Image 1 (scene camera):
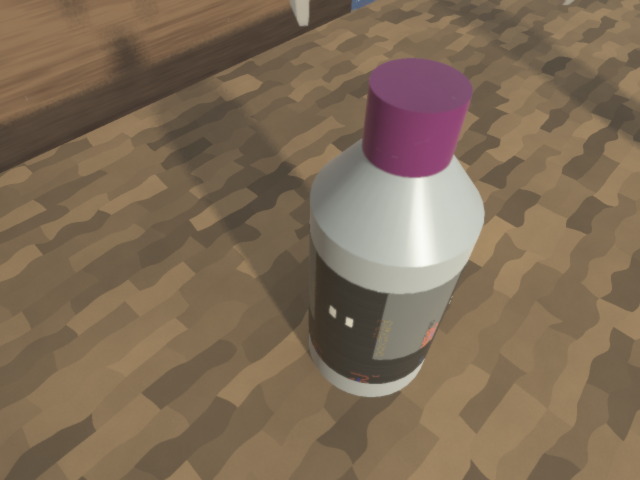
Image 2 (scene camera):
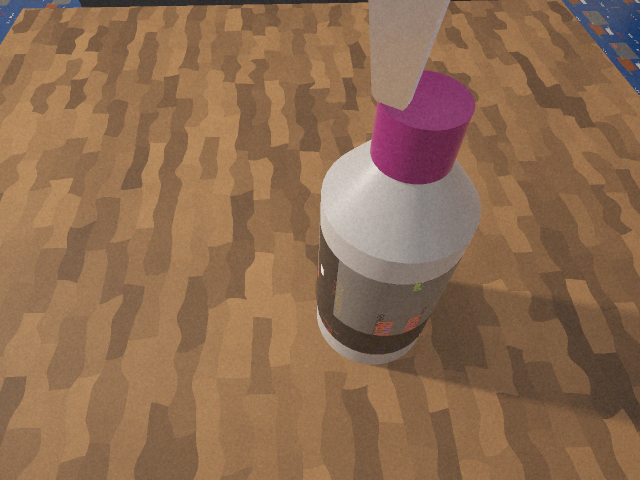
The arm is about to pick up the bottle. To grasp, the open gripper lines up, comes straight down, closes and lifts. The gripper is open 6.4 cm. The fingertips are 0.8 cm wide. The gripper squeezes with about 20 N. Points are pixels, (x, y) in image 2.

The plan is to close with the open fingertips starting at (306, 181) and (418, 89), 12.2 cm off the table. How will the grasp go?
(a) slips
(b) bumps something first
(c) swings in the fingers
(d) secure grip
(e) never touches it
a
